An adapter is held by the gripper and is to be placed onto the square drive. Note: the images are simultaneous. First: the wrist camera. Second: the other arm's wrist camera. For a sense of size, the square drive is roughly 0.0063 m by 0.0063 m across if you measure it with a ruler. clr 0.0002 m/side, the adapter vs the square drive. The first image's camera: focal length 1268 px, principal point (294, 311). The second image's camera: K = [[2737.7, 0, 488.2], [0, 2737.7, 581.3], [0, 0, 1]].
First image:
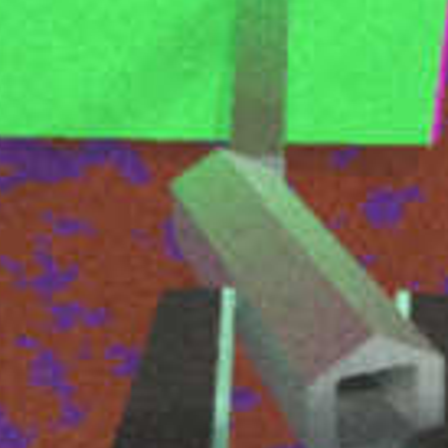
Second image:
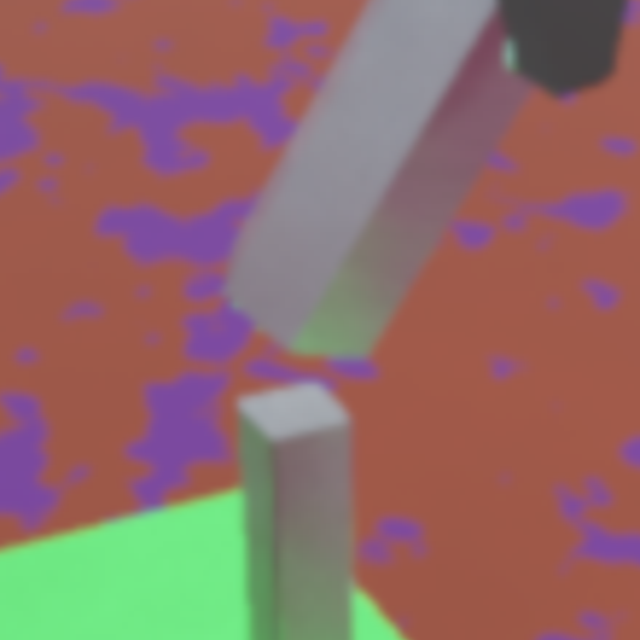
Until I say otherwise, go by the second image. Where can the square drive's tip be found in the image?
(293, 410)
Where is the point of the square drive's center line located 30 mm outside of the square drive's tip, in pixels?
(282, 12)
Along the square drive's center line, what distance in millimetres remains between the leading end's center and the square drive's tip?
7 mm
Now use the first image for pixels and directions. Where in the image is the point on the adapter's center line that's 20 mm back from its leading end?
(278, 277)
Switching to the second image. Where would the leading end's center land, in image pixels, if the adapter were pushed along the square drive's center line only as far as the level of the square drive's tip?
(299, 383)
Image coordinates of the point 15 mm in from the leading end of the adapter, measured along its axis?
(391, 144)
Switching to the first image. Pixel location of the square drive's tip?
(255, 177)
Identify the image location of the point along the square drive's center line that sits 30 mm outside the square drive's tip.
(244, 383)
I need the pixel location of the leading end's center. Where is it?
(222, 203)
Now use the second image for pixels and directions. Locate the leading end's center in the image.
(297, 303)
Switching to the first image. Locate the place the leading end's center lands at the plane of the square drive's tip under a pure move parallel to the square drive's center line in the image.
(225, 163)
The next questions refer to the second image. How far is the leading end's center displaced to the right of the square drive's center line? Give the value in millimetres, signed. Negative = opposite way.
0
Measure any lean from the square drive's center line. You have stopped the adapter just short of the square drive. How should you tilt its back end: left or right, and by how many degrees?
Left, 26°
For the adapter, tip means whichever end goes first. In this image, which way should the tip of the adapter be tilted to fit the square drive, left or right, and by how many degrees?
Right, 26 degrees
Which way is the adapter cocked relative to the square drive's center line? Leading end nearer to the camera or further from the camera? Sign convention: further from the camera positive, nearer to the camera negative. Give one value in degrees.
10
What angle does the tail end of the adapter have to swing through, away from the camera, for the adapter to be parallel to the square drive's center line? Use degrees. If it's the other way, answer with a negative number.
10
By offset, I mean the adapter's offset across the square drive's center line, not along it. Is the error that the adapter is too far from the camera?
Yes
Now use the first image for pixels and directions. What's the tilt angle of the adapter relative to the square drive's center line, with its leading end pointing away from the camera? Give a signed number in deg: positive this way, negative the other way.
22
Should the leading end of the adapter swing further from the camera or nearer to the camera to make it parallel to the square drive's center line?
nearer
